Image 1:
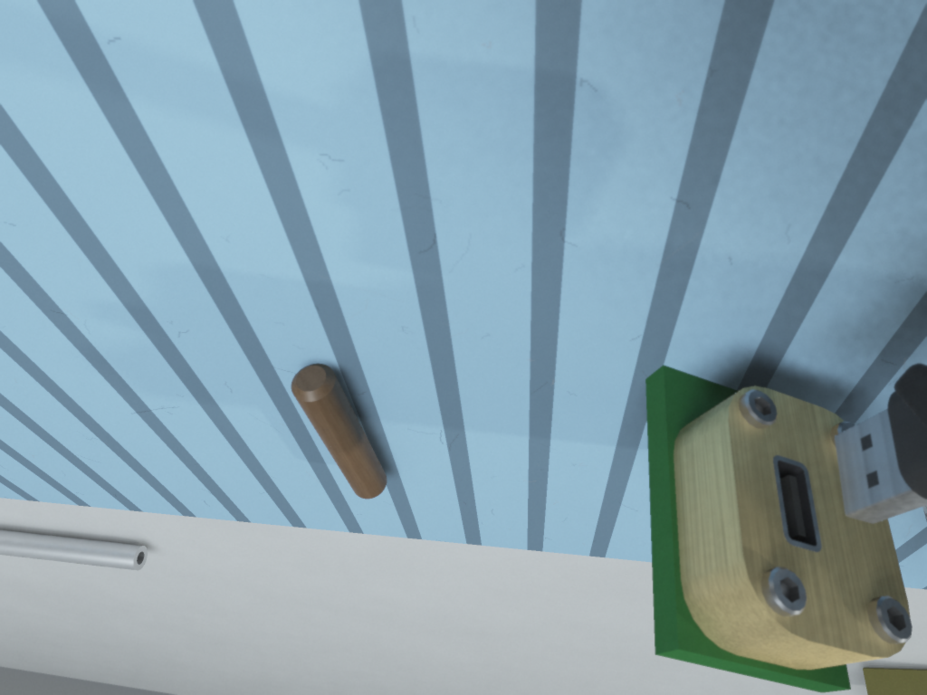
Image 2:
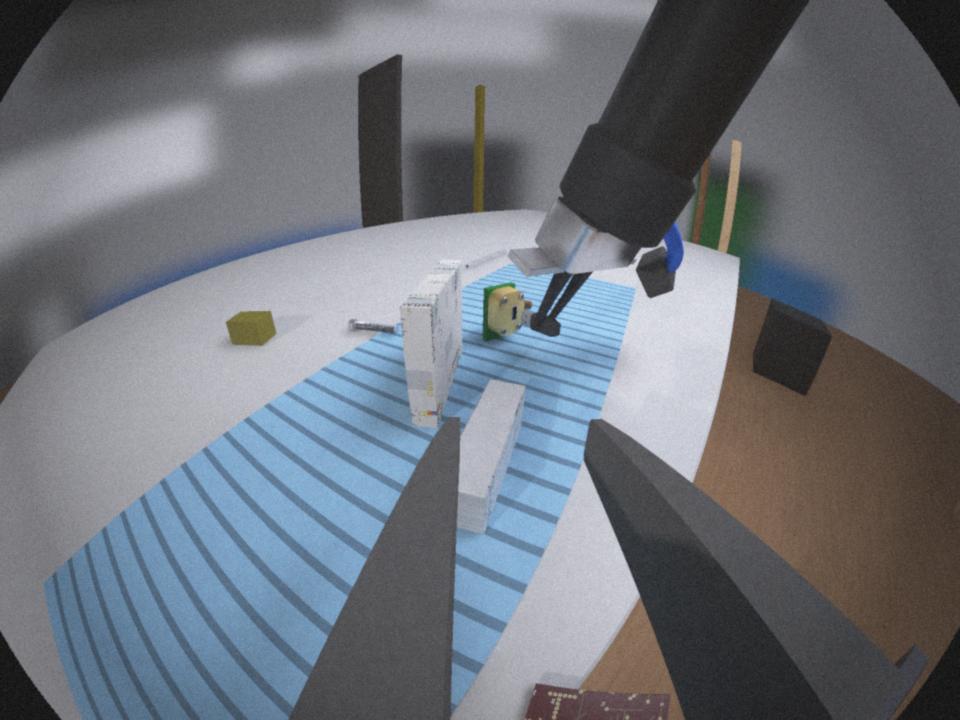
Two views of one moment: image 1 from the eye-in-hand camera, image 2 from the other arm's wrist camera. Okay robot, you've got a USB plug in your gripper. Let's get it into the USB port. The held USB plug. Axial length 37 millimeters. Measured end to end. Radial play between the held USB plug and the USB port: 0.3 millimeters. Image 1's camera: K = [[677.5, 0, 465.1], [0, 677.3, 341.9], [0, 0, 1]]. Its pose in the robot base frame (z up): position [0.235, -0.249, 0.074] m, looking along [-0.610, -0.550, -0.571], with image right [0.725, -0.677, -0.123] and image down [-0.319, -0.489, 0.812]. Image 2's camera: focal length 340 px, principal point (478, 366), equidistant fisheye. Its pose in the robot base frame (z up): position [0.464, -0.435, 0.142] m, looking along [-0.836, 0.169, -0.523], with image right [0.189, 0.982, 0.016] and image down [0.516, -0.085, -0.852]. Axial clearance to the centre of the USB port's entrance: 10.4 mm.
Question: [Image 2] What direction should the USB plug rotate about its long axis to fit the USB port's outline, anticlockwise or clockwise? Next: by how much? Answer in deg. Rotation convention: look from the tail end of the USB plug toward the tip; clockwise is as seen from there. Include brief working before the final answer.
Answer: Across its tip, its midline runs from (522, 323) to (523, 310)
Matched to the USB port, that would run from (522, 323) to (522, 310)
So it's rolled about 2° clockwise
So: 2° anticlockwise
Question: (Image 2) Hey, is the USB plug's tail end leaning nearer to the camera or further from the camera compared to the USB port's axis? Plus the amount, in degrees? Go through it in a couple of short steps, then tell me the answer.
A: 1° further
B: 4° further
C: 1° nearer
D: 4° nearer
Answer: Tip at (522, 317)
30 mm back along its center line: (550, 327)
If it were straight, that would be at (548, 329)
The difference has a component of 1.4 px further from the camera
At about 0.74 px/mm, that's 1.4 / 0.74 = 1.9 mm
Its tail end leans asin(1.9 / 30) = 4° that way, so its tip points nearer to the camera
So: B
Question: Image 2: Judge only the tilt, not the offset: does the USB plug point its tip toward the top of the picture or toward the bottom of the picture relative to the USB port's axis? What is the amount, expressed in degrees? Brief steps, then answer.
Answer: Tip at (522, 317)
30 mm back along its center line: (550, 327)
If it were straight, that would be at (548, 329)
The difference has a component of 3.4 px toward the top of the picture
At about 1.25 px/mm, that's 3.4 / 1.25 = 2.7 mm
Its tail end leans asin(2.7 / 30) = 5° that way, so its tip points toward the bottom of the picture
So: 5° down
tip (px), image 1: (852, 478)
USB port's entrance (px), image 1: (796, 502)
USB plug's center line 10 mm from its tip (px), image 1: (910, 453)
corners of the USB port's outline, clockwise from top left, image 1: (776, 459), (803, 468), (817, 547), (788, 539)
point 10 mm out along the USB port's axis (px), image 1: (850, 479)
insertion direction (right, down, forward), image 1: [-0.36, 0.50, 0.79]
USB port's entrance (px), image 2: (514, 313)
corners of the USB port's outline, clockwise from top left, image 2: (512, 307), (517, 305), (516, 319), (511, 320)
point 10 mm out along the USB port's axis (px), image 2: (522, 316)
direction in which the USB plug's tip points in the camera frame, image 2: [-0.67, -0.36, 0.65]
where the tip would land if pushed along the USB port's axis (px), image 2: (514, 313)
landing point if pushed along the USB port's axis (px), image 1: (796, 502)
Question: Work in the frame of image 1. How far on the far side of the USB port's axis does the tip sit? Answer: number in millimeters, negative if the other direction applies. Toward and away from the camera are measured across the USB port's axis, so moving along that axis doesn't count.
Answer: 0.0
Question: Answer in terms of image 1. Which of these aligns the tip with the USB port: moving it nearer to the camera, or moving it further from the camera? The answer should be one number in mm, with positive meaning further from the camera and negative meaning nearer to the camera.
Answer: 0.0
